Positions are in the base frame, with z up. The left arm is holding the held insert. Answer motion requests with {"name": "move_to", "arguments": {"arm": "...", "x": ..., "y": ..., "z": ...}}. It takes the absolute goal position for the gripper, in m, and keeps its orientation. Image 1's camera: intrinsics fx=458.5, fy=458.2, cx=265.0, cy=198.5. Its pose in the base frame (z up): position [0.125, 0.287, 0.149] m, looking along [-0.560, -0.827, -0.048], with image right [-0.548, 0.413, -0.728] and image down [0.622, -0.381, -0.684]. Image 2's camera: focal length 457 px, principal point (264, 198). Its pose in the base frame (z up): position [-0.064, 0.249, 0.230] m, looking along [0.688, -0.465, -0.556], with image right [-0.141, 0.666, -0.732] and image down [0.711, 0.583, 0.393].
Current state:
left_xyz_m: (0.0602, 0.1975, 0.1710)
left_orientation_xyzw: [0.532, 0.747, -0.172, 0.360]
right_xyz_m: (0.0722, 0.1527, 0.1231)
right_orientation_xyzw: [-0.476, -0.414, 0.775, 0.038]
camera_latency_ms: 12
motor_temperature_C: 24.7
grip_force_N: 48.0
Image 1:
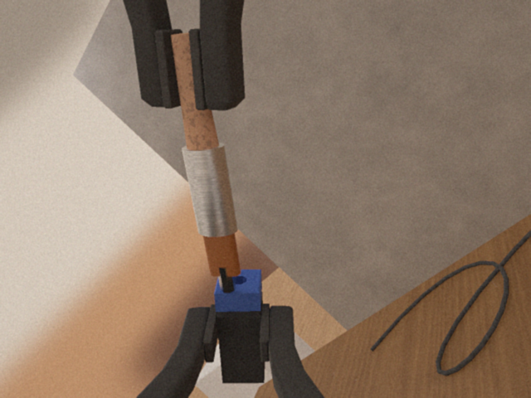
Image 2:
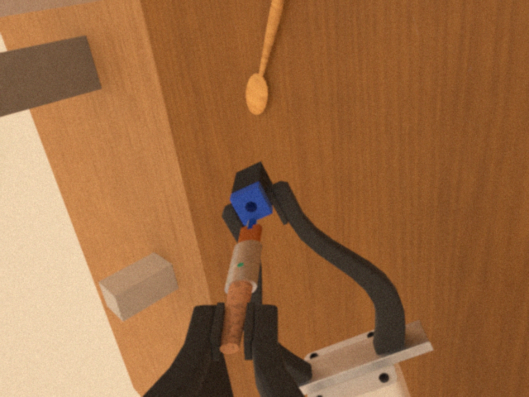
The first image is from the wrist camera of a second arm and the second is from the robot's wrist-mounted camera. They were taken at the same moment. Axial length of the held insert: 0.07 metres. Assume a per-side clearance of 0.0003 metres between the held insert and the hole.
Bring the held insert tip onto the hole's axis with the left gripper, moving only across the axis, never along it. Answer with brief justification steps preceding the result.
Now at (0.0602, 0.1975, 0.1710)
Move by (-0.0060, -0.0028, -0.0005)
x: 0.0602 - 0.0060 = 0.0542
y: 0.1975 - 0.0028 = 0.1947
z: 0.1710 - 0.0005 = 0.1705
Answer: {"name": "move_to", "arguments": {"arm": "left", "x": 0.0542, "y": 0.1947, "z": 0.1705}}
